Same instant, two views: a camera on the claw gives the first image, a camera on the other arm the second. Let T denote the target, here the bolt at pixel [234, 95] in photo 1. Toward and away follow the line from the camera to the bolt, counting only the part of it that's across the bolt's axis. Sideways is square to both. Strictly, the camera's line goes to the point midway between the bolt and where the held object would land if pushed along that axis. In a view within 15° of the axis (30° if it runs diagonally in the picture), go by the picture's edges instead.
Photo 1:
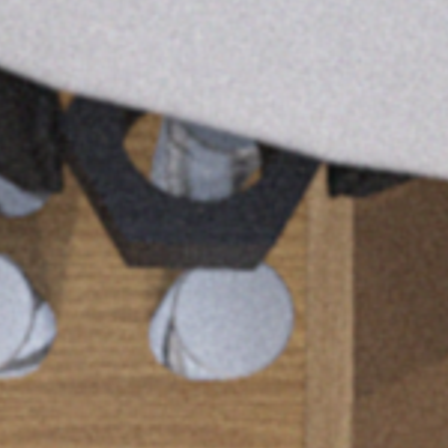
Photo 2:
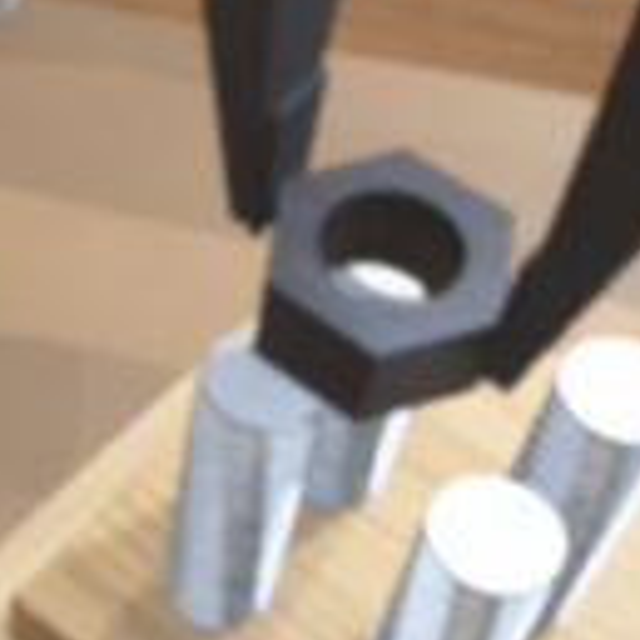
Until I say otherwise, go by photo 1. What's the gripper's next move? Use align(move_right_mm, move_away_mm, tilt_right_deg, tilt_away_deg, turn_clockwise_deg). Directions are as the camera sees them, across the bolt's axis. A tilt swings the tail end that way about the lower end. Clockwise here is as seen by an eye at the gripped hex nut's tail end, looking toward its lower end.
align(1.9, 18.3, 3, -3, 0)
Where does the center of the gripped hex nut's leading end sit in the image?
(191, 164)
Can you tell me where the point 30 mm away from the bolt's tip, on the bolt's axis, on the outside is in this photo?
(261, 37)
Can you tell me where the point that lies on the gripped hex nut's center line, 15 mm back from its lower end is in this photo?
(198, 135)
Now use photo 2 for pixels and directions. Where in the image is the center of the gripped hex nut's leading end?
(368, 322)
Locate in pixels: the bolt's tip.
(264, 376)
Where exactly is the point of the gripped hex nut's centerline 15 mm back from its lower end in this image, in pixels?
(385, 267)
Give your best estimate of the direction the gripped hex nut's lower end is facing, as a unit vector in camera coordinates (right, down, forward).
[0.02, 0.51, 0.86]
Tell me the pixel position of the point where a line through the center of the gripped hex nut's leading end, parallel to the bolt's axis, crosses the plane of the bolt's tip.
(358, 353)
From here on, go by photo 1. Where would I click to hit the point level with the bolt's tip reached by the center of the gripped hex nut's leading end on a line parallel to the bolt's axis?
(186, 175)
